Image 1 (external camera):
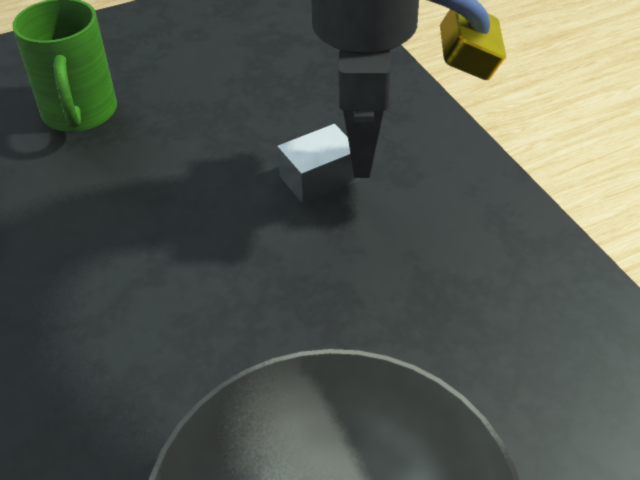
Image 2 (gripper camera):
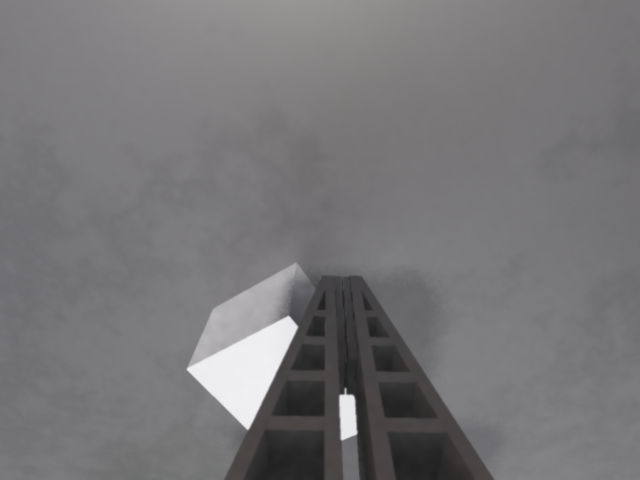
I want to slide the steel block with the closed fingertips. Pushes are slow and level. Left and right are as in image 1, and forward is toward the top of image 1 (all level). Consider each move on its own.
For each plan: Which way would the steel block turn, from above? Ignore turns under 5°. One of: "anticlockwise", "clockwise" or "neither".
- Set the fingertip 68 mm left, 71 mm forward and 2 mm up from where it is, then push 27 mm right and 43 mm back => neither
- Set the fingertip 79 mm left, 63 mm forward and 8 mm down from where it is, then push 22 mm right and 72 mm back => anticlockwise
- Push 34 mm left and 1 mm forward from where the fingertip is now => clockwise
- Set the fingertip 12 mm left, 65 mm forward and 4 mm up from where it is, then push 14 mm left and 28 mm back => neither
